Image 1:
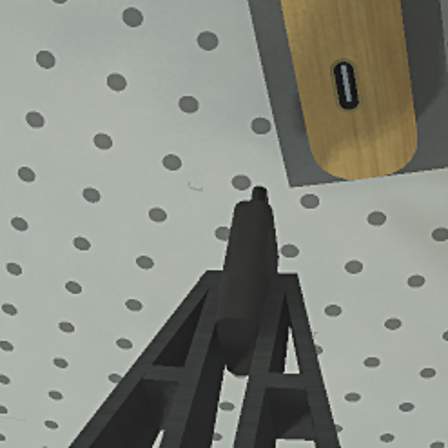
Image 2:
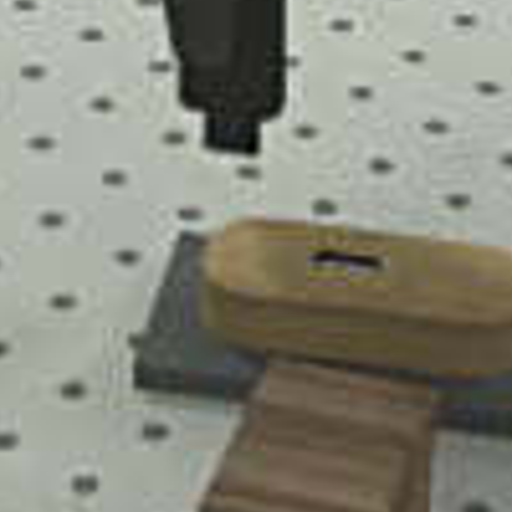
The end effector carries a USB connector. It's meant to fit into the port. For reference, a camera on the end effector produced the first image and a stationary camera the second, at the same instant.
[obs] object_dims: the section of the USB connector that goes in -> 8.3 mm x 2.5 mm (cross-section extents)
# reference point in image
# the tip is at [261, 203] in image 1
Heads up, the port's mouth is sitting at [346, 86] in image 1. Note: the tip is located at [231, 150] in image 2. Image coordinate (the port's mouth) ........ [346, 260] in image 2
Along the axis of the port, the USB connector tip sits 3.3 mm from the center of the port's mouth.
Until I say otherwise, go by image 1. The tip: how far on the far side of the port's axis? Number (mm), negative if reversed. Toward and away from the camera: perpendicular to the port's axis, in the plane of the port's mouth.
22

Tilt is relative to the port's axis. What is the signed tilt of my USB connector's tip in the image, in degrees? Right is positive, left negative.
2°

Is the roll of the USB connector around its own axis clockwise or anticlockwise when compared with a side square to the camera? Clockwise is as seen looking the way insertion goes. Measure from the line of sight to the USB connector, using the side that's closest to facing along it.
Anticlockwise

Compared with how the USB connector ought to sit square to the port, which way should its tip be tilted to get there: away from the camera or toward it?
Away from the camera

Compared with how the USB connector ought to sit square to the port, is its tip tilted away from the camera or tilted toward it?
Toward it
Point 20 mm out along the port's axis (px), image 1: [347, 160]
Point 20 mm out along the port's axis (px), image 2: [353, 134]
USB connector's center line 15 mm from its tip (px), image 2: [232, 54]
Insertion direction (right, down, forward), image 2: [-0.04, 0.85, 0.52]
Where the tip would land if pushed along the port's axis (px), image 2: [230, 170]
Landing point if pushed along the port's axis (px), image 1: [263, 191]
